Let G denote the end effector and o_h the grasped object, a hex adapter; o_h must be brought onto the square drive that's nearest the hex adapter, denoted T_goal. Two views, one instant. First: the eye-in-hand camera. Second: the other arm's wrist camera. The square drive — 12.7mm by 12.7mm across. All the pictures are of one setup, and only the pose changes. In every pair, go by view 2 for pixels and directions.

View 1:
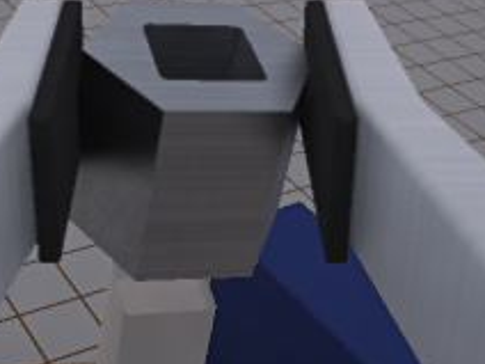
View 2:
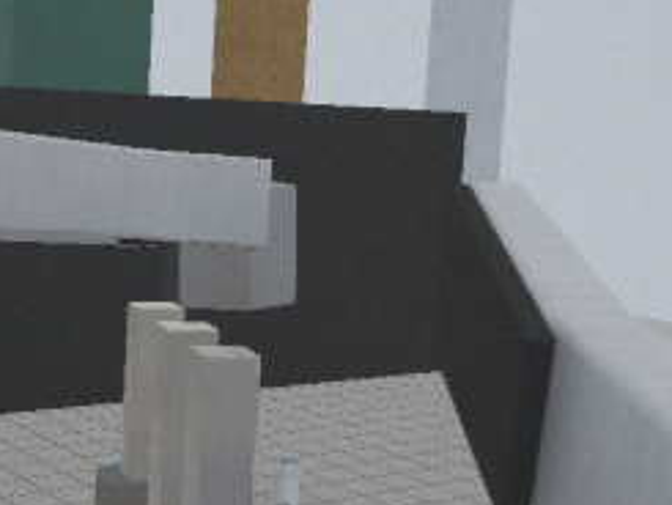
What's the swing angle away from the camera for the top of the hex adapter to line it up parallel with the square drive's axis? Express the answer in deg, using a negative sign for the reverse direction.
1

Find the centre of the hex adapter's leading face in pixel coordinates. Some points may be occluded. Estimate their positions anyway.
(228, 300)

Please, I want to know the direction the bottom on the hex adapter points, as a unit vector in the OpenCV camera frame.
[0.00, 0.99, 0.11]

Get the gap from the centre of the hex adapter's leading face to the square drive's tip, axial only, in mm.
11 mm

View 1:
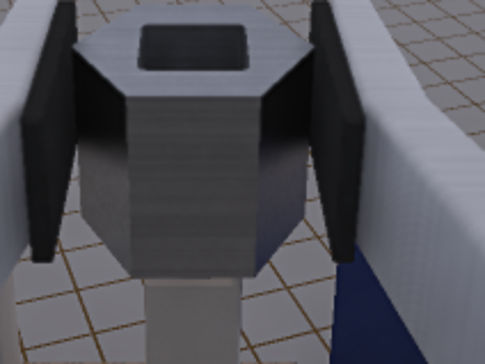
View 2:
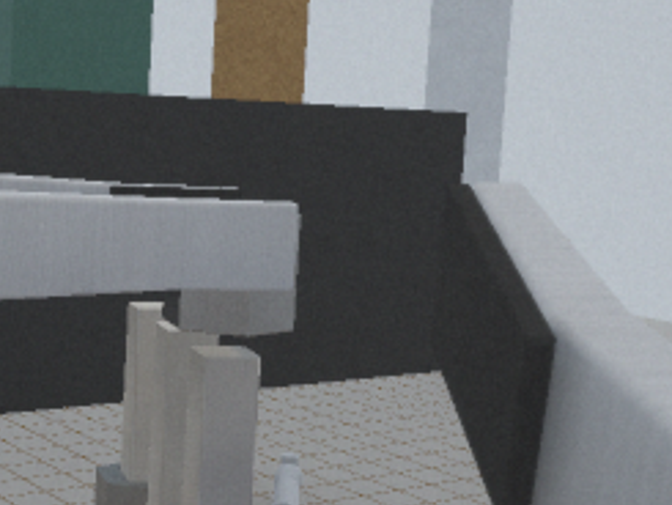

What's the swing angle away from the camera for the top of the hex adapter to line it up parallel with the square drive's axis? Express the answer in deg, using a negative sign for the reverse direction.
0

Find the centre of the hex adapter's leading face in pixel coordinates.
(226, 324)

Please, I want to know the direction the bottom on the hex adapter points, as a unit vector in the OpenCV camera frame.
[-0.05, 0.99, 0.10]

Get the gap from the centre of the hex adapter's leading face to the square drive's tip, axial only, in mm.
6 mm

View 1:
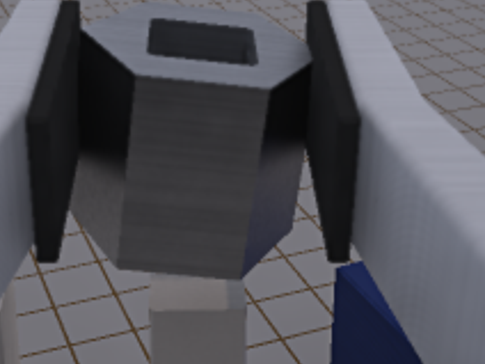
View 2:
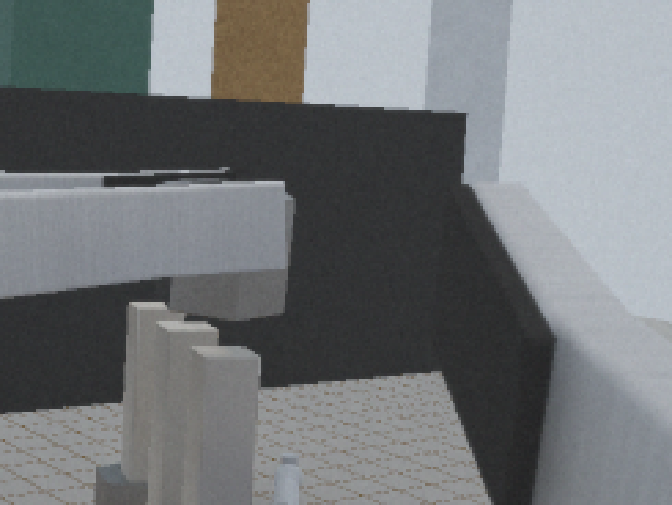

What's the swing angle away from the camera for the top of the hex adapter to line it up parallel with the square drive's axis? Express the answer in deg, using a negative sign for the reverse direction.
6

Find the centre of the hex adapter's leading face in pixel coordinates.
(218, 303)

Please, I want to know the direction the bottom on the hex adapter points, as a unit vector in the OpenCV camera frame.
[-0.08, 0.97, 0.21]

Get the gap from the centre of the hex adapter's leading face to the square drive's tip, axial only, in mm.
10 mm

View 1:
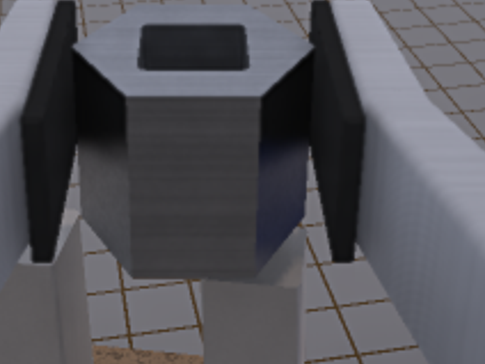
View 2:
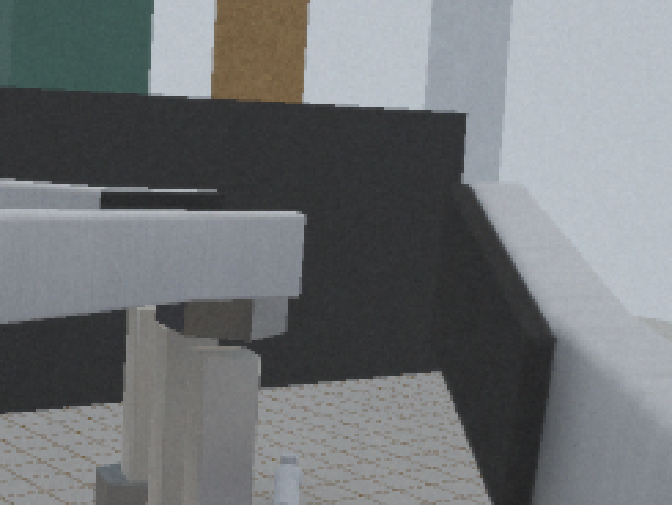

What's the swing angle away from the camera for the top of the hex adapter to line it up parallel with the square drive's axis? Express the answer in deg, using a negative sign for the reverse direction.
2

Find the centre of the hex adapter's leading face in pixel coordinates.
(220, 327)

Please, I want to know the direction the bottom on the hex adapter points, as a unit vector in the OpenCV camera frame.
[-0.06, 0.99, 0.13]

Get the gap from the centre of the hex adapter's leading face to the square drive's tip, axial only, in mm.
4 mm

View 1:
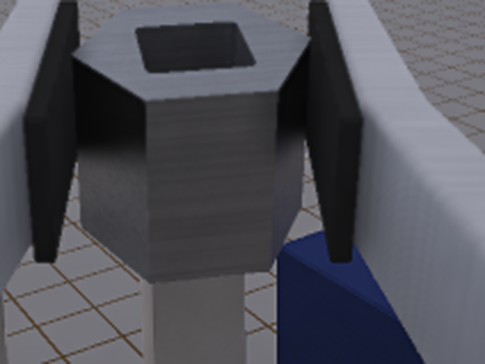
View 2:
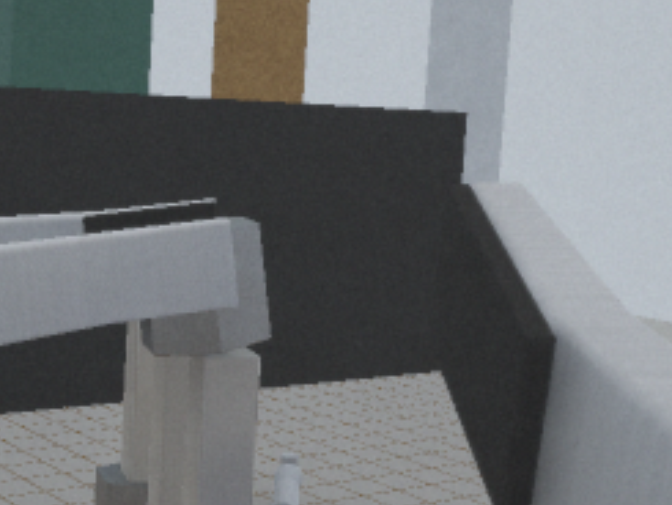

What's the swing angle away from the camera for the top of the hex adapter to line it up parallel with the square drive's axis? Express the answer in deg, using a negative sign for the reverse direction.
2

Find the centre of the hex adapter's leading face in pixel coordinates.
(205, 341)

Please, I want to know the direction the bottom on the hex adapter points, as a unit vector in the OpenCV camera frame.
[0.11, 0.98, 0.13]

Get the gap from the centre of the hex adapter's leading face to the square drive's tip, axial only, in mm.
2 mm
